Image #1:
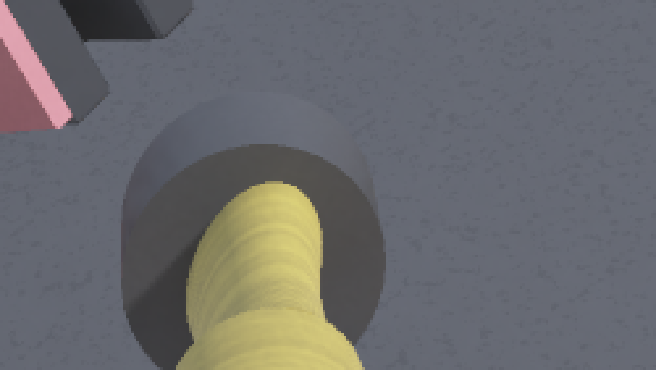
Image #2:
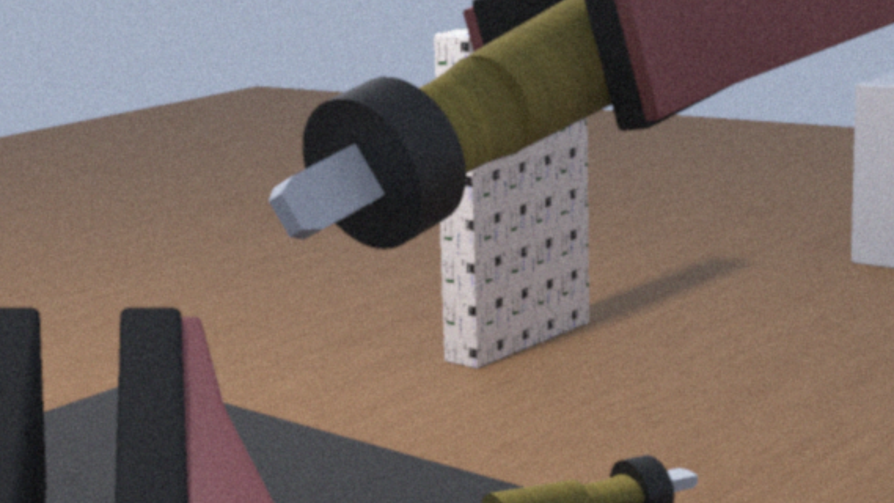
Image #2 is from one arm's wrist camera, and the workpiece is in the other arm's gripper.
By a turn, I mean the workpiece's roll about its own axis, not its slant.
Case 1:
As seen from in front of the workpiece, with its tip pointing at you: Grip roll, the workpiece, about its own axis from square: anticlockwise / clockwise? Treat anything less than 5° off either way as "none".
Anticlockwise
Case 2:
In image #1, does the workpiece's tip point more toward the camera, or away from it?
Away
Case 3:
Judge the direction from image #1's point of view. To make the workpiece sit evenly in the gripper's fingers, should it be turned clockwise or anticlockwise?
Anticlockwise
